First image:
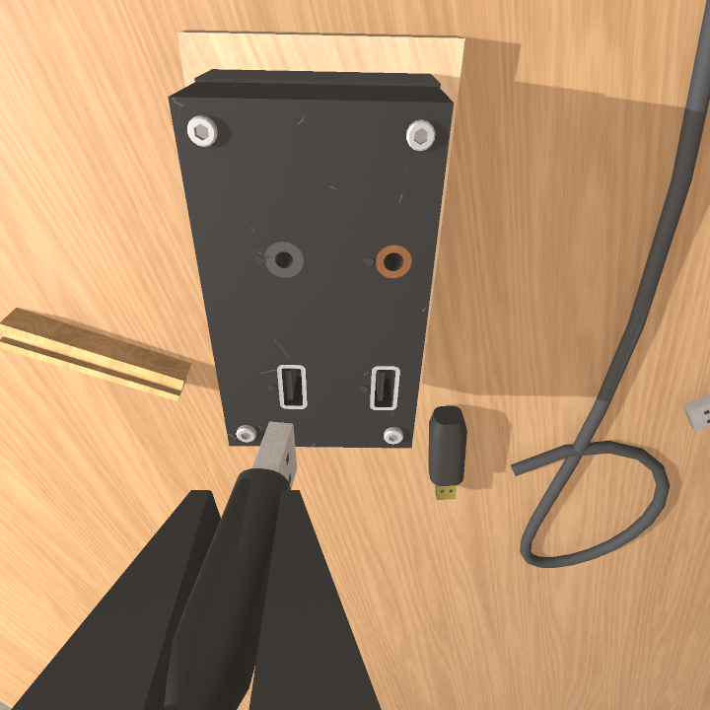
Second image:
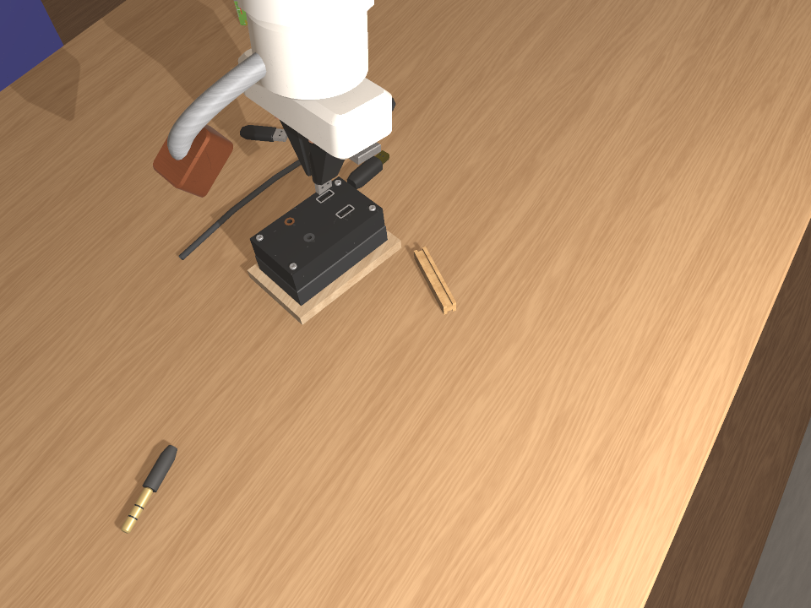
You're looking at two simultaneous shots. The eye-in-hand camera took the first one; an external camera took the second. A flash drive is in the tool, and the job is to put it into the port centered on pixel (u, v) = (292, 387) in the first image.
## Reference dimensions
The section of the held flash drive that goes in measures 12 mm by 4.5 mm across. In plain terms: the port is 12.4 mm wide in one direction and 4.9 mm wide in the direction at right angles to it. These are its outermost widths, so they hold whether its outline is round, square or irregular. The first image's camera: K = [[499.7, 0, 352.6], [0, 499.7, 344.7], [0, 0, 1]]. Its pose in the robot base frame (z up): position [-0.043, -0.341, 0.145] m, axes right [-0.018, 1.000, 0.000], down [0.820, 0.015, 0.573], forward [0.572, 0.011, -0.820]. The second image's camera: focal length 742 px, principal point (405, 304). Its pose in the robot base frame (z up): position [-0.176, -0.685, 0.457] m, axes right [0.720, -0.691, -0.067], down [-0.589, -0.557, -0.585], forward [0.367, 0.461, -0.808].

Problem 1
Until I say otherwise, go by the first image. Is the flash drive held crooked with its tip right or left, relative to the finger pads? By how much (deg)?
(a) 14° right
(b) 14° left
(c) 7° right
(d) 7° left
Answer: c

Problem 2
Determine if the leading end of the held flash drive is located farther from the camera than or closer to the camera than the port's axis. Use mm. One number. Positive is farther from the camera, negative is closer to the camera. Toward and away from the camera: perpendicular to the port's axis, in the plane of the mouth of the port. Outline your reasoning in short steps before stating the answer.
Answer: The first image: tip at (283, 445), port at (292, 387)
The second image: tip at (323, 188), port at (345, 211)
Let g be the gap along the axis, d the offset away from the first image's camera, and s the offset to the right in the first image
s ≈ 0.1 mm
In the first image it looks 10.9 mm out along the axis: 0.65 g + 0.76 d = 10.9
In the second image it looks -11.9 mm across the axis (right is positive): 0.92 d - 0.4 s = -11.9
Solving: g = 31.8 mm, d = -12.9 mm
Final answer: -12.9

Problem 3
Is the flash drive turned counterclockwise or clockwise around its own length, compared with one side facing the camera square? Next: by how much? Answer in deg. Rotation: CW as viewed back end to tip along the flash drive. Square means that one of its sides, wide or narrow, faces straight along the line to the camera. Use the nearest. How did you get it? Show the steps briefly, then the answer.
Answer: Across its tip, its midline runs from (272, 444) to (295, 446)
Square to the camera, that would run from (272, 441) to (295, 448)
So it's rolled about 17° counterclockwise
Final answer: counterclockwise, 17°

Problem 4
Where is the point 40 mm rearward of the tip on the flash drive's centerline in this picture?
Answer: (206, 682)

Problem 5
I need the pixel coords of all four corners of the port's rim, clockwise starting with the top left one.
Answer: (281, 368), (301, 368), (303, 406), (284, 405)

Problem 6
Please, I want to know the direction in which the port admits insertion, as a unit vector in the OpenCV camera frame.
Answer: [0.00, -0.57, 0.82]

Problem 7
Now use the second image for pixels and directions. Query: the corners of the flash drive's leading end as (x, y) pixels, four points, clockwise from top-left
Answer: (315, 191), (328, 182), (332, 186), (319, 195)

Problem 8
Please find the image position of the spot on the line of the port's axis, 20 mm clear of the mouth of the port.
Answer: (341, 192)

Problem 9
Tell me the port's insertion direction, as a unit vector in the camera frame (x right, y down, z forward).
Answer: [0.07, 0.59, 0.81]

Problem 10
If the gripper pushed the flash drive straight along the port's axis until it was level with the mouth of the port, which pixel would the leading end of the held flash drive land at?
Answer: (330, 219)

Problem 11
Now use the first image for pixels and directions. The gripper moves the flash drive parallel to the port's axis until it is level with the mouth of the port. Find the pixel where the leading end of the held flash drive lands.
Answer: (299, 346)

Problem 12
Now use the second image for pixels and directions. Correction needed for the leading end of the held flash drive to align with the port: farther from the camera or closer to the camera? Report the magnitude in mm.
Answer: farther, 4.9 mm

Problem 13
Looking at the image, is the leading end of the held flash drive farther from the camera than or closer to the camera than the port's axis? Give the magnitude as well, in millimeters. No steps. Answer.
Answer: closer, 4.9 mm
